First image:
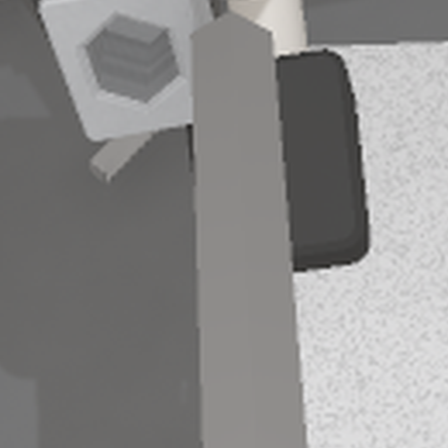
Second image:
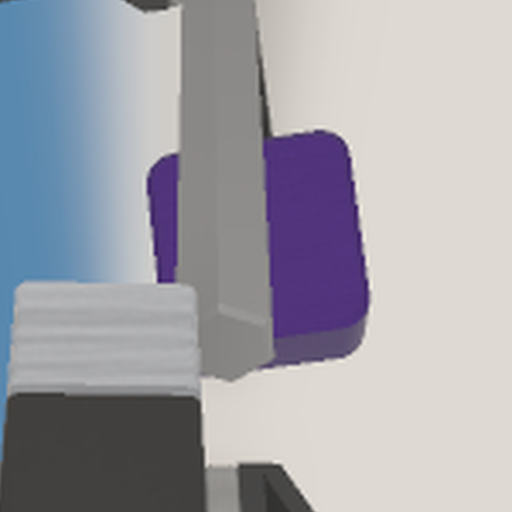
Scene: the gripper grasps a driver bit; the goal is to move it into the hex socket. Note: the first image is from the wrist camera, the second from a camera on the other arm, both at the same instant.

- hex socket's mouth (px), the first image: (132, 65)
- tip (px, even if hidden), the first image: (231, 51)
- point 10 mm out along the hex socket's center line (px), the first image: (128, 132)
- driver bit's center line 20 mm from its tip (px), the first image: (239, 190)
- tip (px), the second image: (225, 348)
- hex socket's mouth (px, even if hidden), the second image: (105, 354)
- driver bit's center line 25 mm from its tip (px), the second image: (222, 170)
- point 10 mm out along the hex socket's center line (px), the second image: (106, 275)
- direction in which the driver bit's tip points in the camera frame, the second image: [-0.04, 0.76, -0.64]
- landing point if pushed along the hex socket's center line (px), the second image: (226, 358)
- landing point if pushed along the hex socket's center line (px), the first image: (231, 43)
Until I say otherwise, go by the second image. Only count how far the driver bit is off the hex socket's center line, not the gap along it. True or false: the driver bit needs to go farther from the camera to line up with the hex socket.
False
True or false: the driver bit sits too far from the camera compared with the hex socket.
True
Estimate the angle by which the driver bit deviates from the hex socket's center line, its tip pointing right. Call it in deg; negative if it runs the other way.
-2
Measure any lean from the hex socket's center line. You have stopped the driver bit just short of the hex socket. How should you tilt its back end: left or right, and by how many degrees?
Left, 2°
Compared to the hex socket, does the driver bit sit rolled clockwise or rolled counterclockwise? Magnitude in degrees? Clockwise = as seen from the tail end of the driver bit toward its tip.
12° clockwise
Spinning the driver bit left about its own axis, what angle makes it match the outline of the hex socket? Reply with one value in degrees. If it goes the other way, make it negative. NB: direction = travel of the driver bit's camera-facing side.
-12
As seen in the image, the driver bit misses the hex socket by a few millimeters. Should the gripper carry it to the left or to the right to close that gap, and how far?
To the left, 9.9 mm
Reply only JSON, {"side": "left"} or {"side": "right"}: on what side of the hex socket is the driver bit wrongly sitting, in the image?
{"side": "right"}
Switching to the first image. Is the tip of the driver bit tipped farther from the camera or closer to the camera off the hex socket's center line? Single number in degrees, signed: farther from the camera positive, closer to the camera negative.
1
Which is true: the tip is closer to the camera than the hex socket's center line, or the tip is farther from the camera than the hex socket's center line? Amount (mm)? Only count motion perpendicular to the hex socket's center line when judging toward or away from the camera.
3.1 mm closer
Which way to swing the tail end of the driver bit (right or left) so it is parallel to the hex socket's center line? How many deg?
2° left
